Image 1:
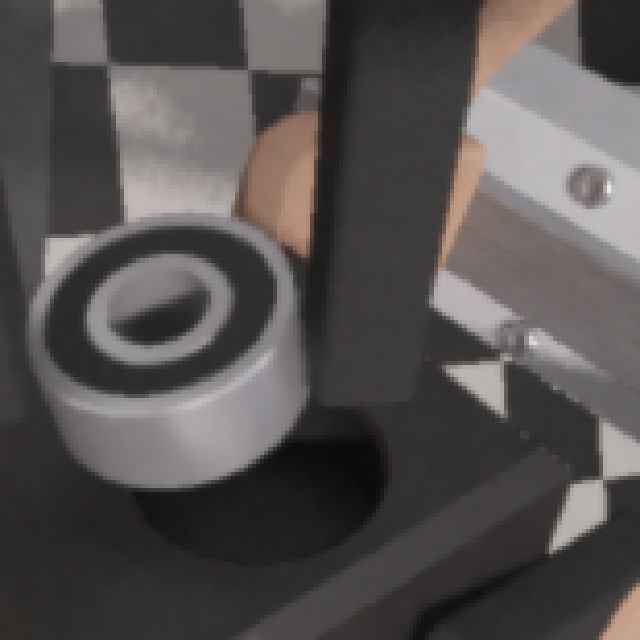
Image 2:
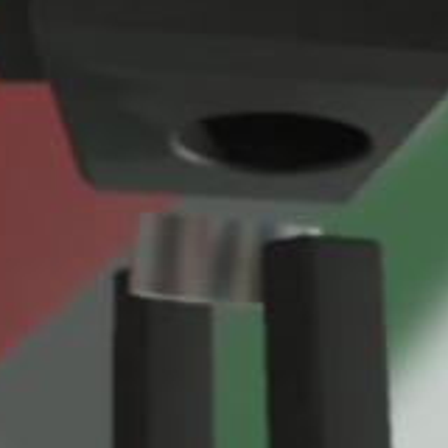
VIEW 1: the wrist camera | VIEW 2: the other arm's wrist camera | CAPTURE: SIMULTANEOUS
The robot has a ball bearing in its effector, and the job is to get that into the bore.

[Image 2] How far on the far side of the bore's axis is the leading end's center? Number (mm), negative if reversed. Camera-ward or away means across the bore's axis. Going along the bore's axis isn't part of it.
3.6
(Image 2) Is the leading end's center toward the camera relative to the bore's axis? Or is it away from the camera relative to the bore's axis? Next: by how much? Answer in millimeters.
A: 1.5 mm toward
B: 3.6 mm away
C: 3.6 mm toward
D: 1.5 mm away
B
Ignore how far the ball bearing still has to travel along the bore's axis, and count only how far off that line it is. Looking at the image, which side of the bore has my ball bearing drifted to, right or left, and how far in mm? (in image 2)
Left, 4.2 mm
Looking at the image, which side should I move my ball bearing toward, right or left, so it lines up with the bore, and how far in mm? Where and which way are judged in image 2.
Right, 4.2 mm
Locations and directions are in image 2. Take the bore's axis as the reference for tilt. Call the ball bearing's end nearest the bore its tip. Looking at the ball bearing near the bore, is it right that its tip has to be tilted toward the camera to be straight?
No
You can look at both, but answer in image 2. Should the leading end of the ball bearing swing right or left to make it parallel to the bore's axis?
Left
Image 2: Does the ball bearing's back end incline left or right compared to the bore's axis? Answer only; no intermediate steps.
Left
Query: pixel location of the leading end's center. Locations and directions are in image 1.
(180, 384)
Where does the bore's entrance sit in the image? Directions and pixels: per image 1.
(254, 458)
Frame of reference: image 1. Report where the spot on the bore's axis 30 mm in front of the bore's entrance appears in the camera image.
(266, 99)
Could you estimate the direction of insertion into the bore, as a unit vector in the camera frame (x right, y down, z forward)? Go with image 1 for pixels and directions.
[0.02, 0.59, 0.81]
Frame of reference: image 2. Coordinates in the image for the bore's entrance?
(272, 146)
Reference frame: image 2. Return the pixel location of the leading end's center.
(228, 223)
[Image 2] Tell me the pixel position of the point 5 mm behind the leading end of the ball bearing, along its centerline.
(223, 271)
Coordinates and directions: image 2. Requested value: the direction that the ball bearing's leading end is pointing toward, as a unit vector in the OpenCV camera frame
[0.09, -0.99, 0.07]
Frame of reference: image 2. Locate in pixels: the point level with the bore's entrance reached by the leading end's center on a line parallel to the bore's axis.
(230, 155)
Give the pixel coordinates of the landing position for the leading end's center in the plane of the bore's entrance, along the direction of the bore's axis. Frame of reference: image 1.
(183, 452)
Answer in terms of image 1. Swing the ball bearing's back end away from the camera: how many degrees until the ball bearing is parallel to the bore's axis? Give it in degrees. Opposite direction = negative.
4
